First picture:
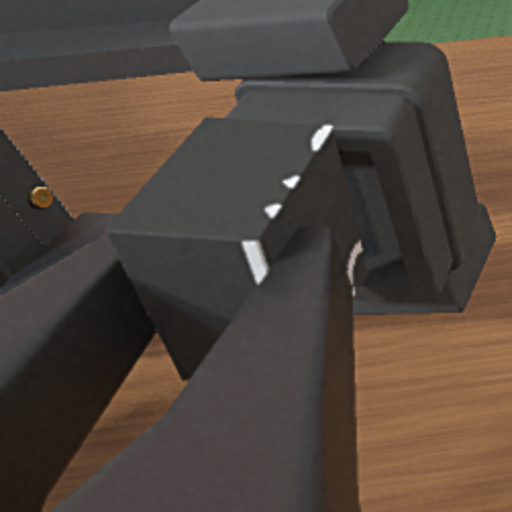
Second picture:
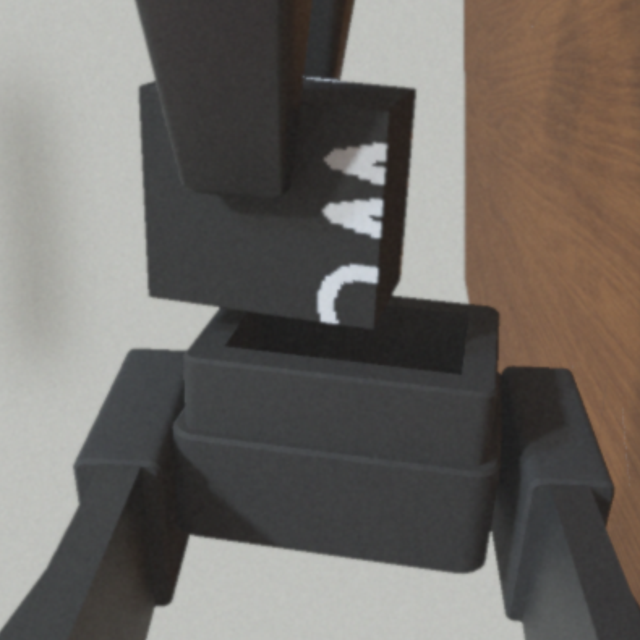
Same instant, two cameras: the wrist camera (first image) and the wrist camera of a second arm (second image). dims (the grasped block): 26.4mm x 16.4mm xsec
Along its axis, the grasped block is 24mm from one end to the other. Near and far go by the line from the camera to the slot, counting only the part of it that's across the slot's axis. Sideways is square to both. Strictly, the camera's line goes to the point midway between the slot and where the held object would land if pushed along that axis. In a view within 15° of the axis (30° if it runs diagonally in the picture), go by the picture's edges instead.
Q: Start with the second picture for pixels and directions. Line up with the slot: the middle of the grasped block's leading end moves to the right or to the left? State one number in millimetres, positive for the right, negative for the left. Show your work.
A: Leading end at [280, 289], slot at [353, 329]
Gap along the axis ≈ 5.0 mm
Pushed straight in, it lands at [279, 327]
Its miss has a component of 73.9 px to the left
Scale that way ≈ 8.16 px/mm
Offset = 73.9 / 8.16 = 9.1 mm
=> 9.1
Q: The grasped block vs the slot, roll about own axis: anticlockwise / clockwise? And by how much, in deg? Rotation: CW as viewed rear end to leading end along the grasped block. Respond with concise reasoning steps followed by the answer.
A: Across its leading end, its midline runs from [177, 275] to [388, 304]
Matched to the slot, that would run from [174, 277] to [389, 301]
So it's rolled about 4° clockwise
=> Clockwise, 4°
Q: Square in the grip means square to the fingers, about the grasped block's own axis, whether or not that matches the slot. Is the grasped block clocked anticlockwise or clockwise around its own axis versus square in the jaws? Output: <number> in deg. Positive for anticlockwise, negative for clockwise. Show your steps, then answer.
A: Across its leading end, its midline runs from [177, 275] to [388, 304]
Square in the fingers, that would run from [174, 277] to [389, 301]
So it's rolled about 4° clockwise
=> -4
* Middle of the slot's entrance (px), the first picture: [335, 222]
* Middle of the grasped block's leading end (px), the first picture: [293, 197]
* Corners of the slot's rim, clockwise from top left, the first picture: [247, 148], [370, 151], [411, 287], [305, 284]
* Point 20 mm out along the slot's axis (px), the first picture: [281, 316]
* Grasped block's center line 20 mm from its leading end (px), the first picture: [229, 295]
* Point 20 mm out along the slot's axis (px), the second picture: [363, 169]
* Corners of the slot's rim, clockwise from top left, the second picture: [262, 290], [468, 314], [462, 375], [223, 346]
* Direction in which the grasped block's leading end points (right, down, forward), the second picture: [-0.06, 0.90, 0.42]
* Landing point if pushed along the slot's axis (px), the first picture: [306, 177]
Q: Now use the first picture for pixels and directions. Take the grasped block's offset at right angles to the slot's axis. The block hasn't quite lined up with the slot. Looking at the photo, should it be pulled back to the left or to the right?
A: It should be pulled back to the right.
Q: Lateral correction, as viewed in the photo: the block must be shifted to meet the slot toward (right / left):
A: Right
